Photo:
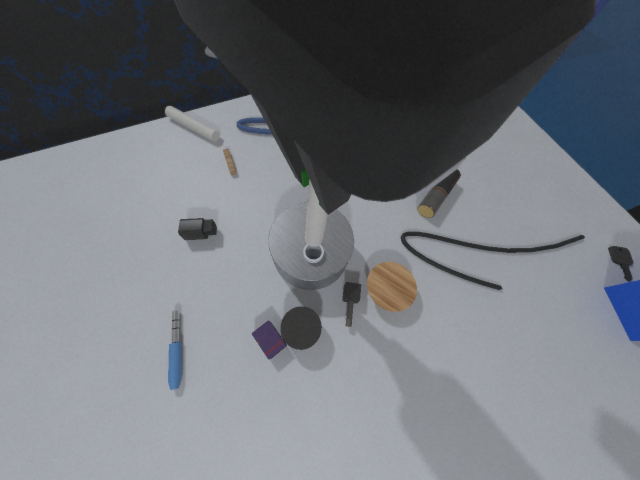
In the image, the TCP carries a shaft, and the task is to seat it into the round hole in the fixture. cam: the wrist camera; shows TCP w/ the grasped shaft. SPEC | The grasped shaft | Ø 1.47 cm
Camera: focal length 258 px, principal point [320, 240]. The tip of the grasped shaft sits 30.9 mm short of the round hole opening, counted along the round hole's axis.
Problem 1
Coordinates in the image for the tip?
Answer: [313, 238]
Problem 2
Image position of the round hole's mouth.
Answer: [313, 251]
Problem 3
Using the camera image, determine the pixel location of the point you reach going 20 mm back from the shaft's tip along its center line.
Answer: [315, 224]
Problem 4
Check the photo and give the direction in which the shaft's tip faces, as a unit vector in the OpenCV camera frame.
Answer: [-0.09, 0.51, 0.86]
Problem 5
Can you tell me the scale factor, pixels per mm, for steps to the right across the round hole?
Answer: 1.1
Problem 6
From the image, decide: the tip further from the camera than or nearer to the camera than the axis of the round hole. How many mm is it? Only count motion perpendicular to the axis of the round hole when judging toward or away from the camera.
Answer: 0.5 mm nearer
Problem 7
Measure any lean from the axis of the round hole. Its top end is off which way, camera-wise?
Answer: Away from the camera.
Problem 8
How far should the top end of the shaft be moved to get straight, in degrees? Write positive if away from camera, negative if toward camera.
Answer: -8°
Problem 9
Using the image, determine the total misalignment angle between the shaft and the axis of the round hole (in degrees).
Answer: 8
